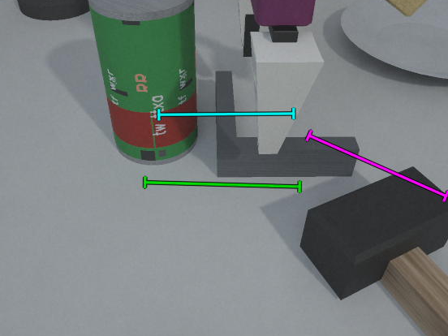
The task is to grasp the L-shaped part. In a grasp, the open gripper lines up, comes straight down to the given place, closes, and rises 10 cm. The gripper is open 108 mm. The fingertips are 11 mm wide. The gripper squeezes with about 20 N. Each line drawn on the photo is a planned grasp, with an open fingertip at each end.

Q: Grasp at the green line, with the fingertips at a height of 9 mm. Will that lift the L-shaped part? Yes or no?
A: No
